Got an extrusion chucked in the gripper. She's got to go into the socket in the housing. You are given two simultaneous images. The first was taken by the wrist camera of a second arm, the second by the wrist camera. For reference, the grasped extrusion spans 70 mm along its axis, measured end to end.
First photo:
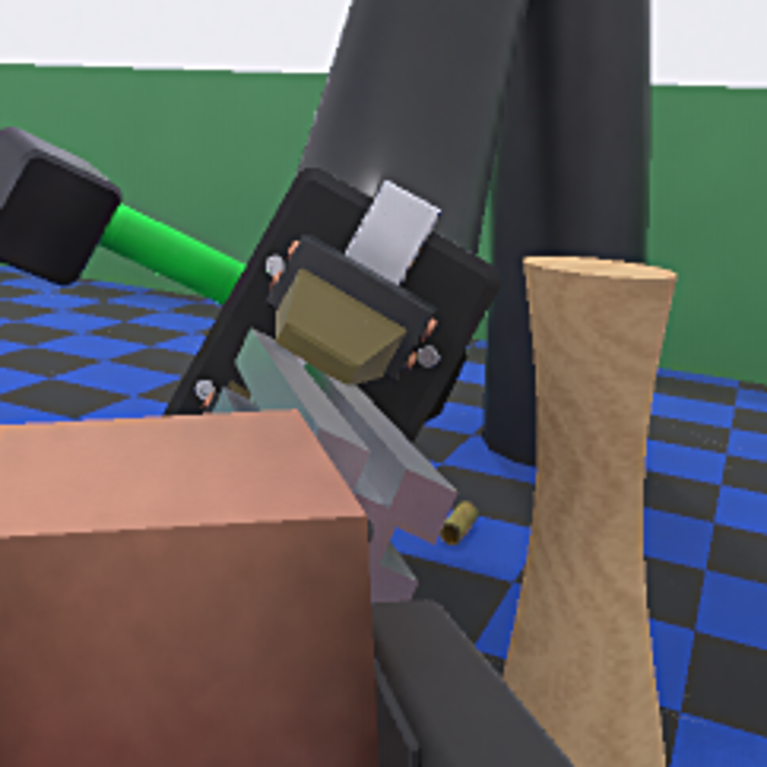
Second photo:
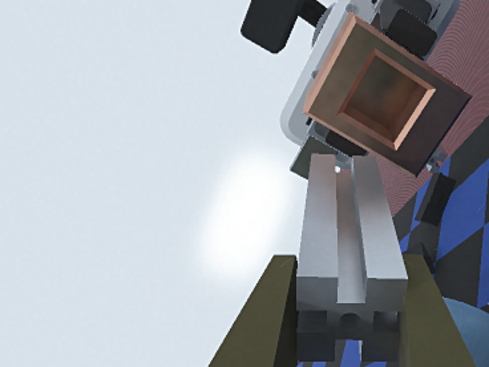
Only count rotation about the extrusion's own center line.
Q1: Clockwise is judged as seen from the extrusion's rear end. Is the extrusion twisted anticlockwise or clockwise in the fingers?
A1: Clockwise
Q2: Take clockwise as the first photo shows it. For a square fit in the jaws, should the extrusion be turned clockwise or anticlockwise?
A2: Clockwise
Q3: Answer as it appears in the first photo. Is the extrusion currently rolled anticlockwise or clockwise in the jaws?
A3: Anticlockwise
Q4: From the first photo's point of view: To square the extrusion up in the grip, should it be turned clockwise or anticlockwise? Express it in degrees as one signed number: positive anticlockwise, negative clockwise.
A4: -4
